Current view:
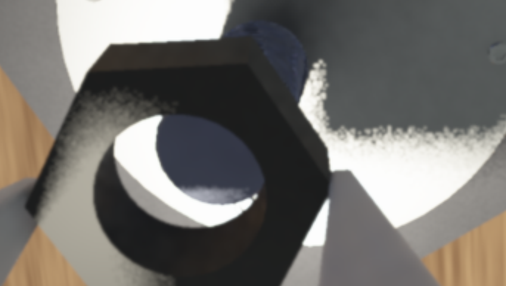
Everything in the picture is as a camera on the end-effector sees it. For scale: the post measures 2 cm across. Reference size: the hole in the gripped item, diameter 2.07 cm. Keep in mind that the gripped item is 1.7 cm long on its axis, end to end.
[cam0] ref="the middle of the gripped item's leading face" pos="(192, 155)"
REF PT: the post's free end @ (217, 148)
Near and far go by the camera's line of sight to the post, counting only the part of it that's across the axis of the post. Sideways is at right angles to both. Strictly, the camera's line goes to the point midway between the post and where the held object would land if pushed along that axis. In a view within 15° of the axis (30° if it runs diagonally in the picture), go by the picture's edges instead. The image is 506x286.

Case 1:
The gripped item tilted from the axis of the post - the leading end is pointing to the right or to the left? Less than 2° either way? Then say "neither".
Left
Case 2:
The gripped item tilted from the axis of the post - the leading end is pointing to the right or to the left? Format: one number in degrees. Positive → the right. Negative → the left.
-5
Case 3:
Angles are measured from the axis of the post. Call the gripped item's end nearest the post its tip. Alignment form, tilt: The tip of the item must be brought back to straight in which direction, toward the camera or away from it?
The tip must be brought back 3° toward the camera.
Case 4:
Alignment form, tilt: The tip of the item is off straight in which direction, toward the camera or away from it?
The tip is off straight by 3° away from the camera.
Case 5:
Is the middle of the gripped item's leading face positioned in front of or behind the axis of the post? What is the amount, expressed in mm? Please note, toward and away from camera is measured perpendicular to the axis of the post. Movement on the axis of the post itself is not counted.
In front, 3.7 mm
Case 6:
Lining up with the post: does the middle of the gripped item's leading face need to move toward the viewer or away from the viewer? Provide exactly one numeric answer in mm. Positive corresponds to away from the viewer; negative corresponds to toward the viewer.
3.7
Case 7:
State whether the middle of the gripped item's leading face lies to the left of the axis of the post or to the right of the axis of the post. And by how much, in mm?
Left, 2.5 mm
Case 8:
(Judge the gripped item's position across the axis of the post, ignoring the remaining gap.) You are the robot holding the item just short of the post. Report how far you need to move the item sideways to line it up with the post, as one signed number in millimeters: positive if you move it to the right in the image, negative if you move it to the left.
+2.5 mm
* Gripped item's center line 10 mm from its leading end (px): (185, 179)
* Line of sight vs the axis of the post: 19°
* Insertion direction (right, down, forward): [0.02, -0.31, 0.95]
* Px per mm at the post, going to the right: 6.6
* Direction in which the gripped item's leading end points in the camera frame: [-0.07, -0.31, 0.95]
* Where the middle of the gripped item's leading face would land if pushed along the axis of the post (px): (214, 120)
